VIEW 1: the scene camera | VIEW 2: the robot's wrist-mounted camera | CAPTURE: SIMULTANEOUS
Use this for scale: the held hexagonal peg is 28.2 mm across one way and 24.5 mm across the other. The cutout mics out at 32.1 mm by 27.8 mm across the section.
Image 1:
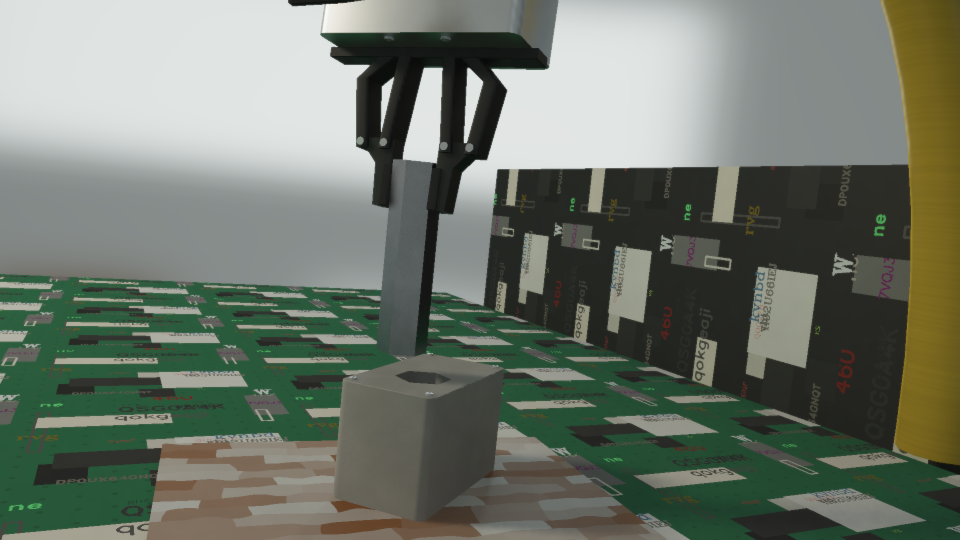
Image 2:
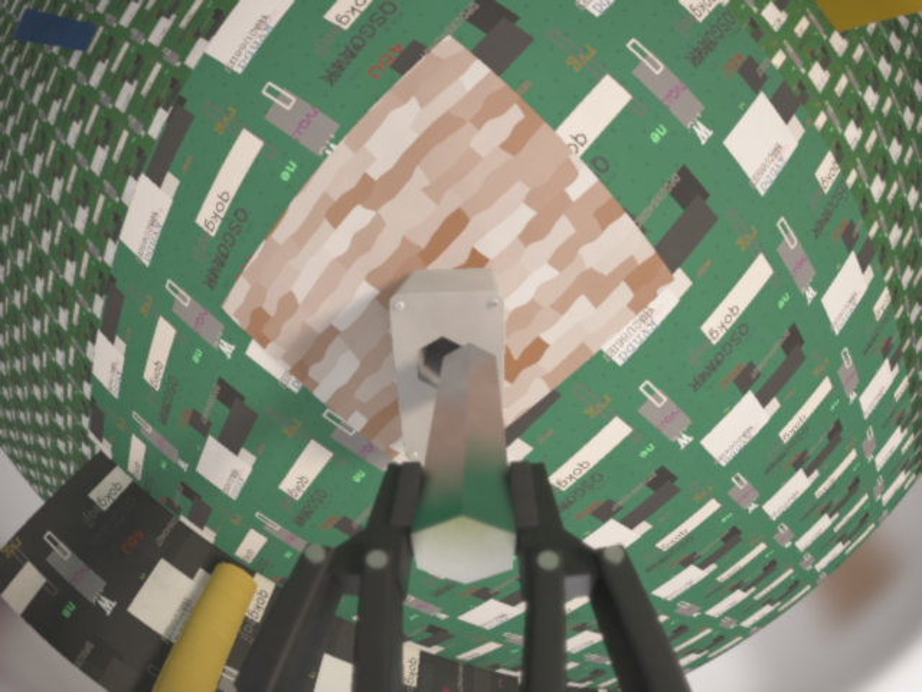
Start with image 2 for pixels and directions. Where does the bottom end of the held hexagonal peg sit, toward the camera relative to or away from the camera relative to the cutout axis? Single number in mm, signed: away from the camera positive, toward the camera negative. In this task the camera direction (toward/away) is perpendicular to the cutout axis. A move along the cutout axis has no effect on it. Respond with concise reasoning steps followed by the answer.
Image 2: tip at [470, 370], cutout at [443, 365]
Image 1: tip at [401, 350], cutout at [423, 377]
Let g be the gap along the axis, d the offset away from image 2's camera, and s the offset to the right in image 2
s ≈ 13.1 mm
In image 2 it looks 0.0 mm out along the axis: 0.42 g + 0.9 d - 0.07 s = 0.0
In image 1 it looks 13.7 mm out along the axis: 0.97 g + 0.19 d + 0.13 s = 13.7
Solving: g = 13.4 mm, d = -5.2 mm
Answer: -5.2
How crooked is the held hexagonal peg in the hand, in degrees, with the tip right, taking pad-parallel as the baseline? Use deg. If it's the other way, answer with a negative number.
0
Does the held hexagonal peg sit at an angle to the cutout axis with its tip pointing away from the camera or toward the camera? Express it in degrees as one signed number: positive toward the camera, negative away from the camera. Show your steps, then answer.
Tip at [470, 370]
50 mm back along its center line: [468, 429]
If it were straight, that would be at [468, 429]
The difference has a component of 0.0 px away from the camera
At about 2.28 px/mm, that's 0.0 / 2.28 = 0.0 mm
Its rear end leans asin(0.0 / 50) = 0° that way
Answer: 0
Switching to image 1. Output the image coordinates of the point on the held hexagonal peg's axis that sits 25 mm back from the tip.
[405, 307]
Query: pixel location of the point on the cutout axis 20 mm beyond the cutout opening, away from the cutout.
[426, 342]
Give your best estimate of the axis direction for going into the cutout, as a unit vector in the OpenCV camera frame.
[-0.10, 0.99, 0.08]
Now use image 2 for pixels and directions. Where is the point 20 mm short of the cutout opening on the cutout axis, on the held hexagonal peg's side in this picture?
[440, 383]
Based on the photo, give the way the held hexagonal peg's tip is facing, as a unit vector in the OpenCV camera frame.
[0.03, -0.35, 0.94]
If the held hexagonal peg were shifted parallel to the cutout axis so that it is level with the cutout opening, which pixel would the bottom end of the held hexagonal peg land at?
[470, 358]
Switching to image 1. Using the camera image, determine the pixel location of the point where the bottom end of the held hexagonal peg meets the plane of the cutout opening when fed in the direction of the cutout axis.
[399, 374]
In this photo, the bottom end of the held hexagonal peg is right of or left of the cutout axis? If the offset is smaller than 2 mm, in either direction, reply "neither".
Left
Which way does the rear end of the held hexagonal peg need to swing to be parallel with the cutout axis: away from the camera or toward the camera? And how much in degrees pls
0°
